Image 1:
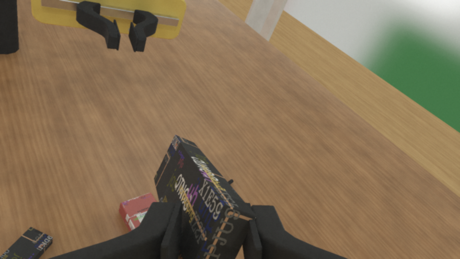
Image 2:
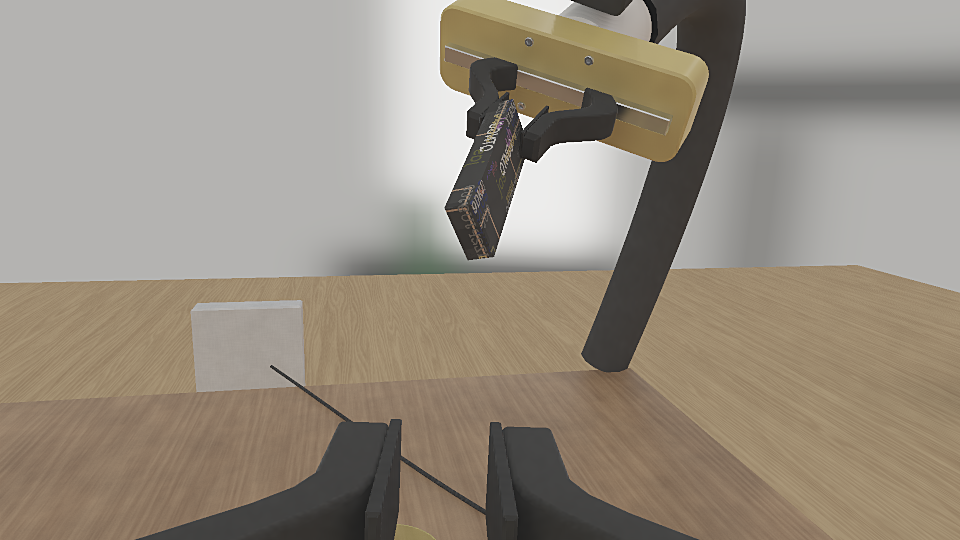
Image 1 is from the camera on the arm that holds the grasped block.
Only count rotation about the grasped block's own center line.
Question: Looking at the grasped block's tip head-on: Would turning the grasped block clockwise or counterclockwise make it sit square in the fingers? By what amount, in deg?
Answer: Clockwise, 25°
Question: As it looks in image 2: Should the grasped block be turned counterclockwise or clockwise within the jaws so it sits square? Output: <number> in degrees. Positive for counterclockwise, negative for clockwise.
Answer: -25
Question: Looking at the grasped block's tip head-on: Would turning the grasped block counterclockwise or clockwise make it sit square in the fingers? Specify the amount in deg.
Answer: Clockwise, 25°
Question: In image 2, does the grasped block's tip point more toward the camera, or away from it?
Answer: Toward
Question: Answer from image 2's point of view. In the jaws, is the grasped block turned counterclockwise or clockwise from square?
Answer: Counterclockwise
